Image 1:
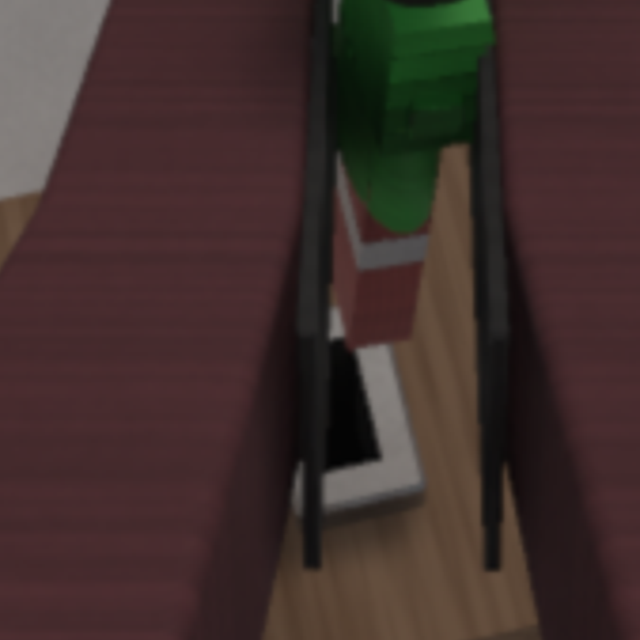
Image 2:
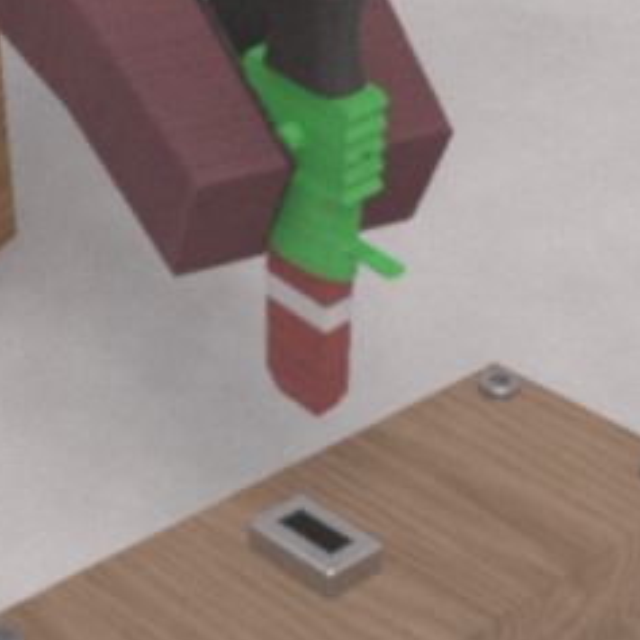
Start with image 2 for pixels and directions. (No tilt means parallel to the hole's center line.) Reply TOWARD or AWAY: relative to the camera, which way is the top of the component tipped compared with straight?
TOWARD
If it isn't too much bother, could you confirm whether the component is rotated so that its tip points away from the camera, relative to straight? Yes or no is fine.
Yes
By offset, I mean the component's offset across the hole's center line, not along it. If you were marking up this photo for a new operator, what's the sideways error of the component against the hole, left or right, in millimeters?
Left, 1 mm
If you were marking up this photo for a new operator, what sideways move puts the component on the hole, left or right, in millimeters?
Right, 1 mm
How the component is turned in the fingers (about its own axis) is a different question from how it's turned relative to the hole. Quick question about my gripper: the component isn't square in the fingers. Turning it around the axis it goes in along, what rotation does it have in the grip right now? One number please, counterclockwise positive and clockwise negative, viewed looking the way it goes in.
13°
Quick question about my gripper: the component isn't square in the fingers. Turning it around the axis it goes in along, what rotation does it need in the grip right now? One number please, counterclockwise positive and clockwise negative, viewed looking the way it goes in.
-13°
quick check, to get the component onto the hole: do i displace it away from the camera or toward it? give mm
away from the camera, 1 mm
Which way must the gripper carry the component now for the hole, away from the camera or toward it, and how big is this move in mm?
Away from the camera, 1 mm.
